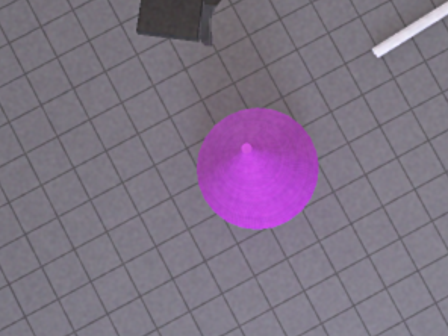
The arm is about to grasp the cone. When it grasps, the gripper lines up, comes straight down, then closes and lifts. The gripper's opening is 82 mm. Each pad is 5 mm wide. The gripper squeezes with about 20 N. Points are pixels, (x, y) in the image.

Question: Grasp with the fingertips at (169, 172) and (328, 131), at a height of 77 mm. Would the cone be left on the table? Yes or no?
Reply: No
